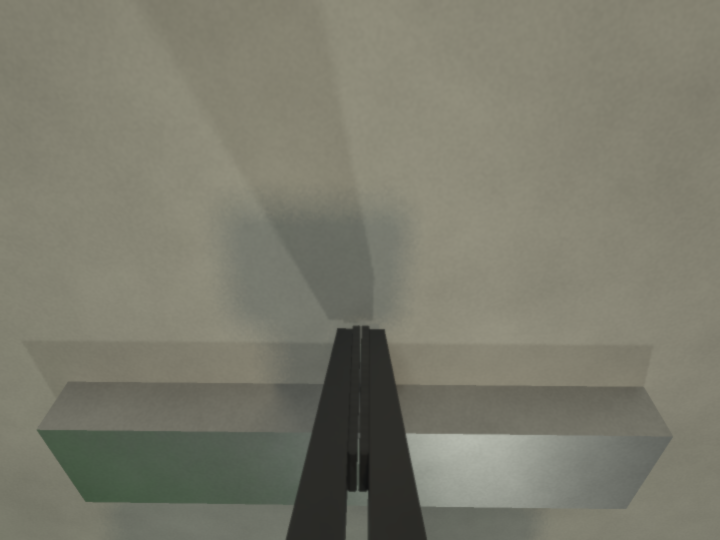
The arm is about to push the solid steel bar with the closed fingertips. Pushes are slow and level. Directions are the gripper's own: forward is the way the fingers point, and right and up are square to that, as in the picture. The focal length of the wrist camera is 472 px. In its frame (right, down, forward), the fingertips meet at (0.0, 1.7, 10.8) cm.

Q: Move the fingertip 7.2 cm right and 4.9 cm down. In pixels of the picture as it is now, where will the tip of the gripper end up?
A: (607, 469)

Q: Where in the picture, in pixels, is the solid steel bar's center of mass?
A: (353, 446)

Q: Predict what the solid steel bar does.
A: It slides, and turns clockwise by about 20° (seen from above).
